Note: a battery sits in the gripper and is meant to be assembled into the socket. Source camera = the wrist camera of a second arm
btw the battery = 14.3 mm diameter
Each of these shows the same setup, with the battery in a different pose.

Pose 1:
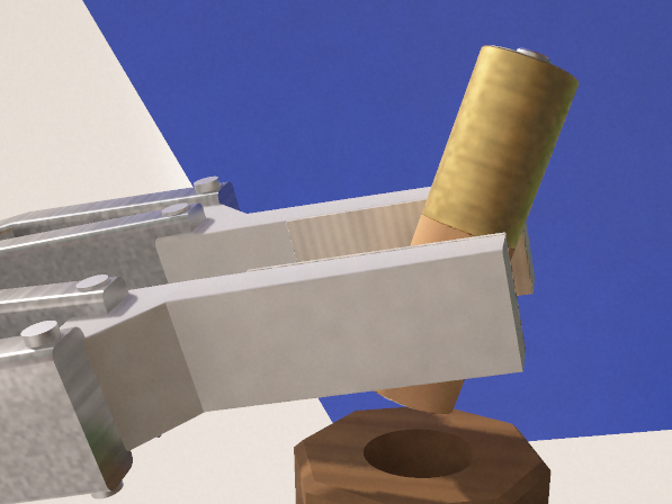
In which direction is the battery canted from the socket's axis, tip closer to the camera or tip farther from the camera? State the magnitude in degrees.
9.1° closer
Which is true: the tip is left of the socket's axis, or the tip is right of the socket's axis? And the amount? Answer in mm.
2.1 mm left
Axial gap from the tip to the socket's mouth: 9.2 mm

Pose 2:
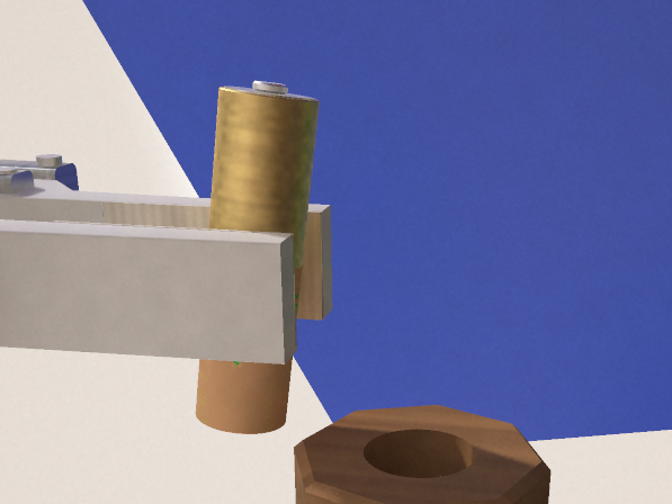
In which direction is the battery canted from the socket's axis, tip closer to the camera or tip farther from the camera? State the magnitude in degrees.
2.9° closer
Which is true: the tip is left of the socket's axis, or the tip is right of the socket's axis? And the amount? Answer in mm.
27.7 mm left
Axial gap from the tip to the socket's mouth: 1.9 mm

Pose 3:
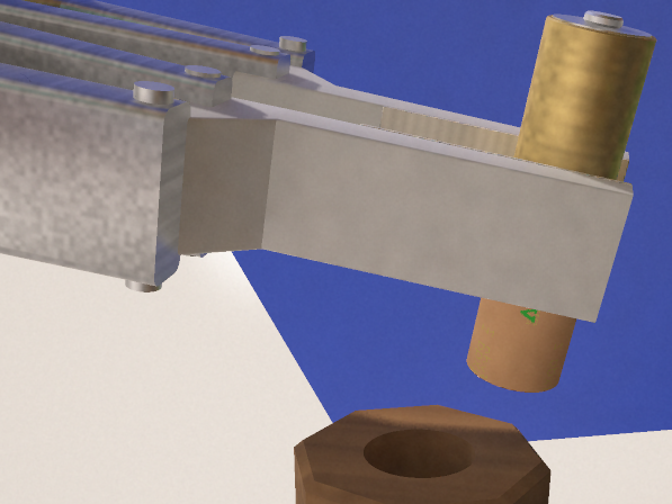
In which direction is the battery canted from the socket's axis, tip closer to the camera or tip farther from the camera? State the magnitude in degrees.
4.5° farther
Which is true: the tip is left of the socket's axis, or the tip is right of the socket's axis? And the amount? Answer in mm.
13.5 mm right
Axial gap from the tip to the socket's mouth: 11.8 mm

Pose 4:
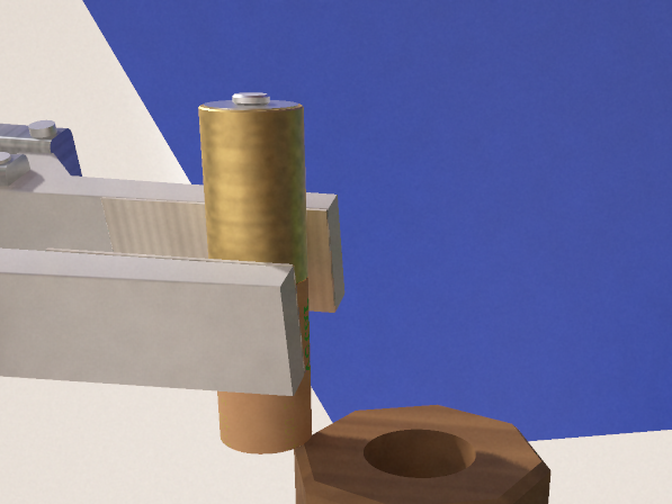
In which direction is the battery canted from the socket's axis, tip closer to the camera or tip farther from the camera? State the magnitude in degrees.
0.0°
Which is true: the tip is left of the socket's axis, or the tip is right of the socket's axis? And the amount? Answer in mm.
23.6 mm left
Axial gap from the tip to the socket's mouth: 0.3 mm

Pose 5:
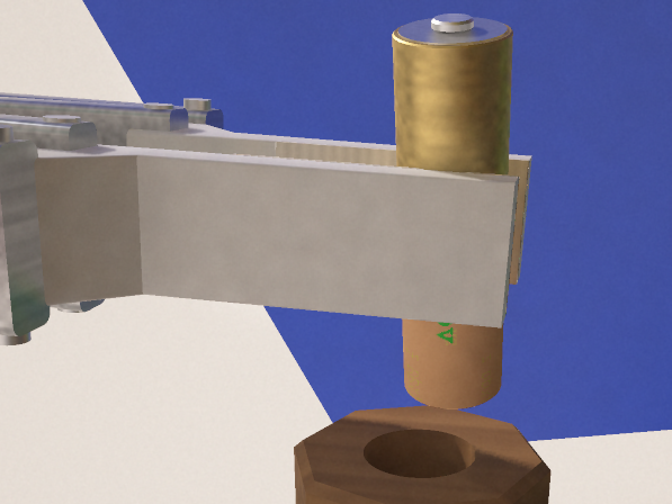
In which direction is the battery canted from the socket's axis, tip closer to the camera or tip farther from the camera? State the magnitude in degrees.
11.7° farther
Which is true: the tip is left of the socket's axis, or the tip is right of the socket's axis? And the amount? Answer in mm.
4.7 mm right
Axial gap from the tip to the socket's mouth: 11.6 mm
